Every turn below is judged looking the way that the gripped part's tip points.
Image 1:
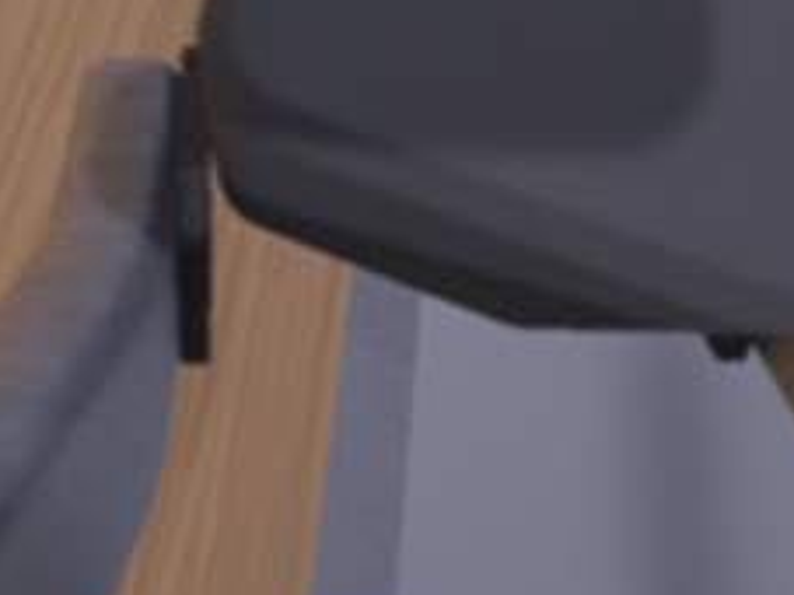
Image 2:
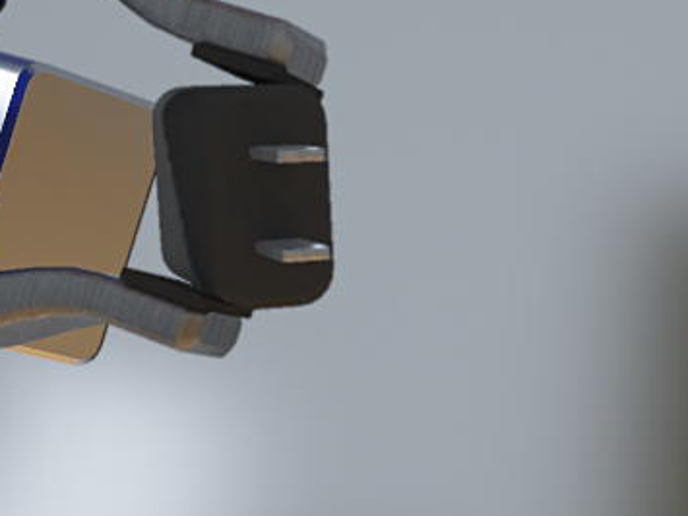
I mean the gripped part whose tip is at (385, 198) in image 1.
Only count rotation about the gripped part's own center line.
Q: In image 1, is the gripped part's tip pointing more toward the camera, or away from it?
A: Away
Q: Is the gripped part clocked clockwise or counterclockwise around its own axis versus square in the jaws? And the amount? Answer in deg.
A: 21° clockwise
